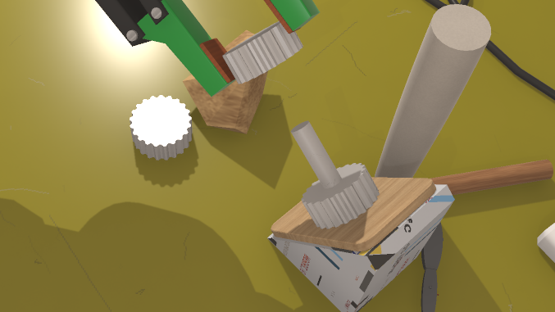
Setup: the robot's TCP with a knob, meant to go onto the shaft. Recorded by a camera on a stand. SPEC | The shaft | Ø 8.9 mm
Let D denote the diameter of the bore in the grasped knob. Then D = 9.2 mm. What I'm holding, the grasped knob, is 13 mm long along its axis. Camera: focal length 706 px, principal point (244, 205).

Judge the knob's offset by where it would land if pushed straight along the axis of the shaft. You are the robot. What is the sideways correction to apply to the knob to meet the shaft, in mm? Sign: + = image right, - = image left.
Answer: -2.3 mm

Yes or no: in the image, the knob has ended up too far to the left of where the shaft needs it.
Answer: No

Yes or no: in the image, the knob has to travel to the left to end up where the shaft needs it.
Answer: Yes

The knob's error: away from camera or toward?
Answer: Away from the camera.

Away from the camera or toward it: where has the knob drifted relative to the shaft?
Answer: Away from it

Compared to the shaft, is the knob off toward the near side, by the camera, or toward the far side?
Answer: Toward the far side, 6.7 mm.

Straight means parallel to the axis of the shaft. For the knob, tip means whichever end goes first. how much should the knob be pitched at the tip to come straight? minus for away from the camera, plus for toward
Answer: -3°

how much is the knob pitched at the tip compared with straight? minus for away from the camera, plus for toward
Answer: +3°

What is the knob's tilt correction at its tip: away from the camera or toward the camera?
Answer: The tip needs 3° away from the camera.
